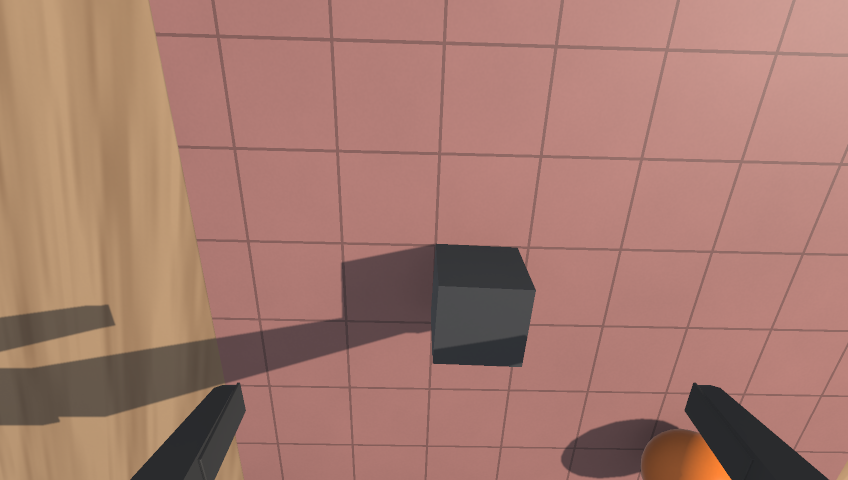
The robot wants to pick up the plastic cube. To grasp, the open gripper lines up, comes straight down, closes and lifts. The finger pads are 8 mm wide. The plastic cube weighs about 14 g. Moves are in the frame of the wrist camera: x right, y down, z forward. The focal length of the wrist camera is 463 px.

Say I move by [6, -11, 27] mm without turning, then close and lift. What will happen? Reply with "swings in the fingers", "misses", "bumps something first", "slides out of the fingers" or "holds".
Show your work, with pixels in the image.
Open fingertips: [302, 324] and [652, 324]
Their height above the table: 22 mm
Way in: clear.
The fingers overlap it by 3 mm from their tips.
Width at the pads: 24 mm
Once gripped, the pads press on it head-on.
Weight: about 14 g
Center of mass: [477, 302], 1 mm horizontally from the middle of where it's gripped
The pads can hold that.
Answer: holds
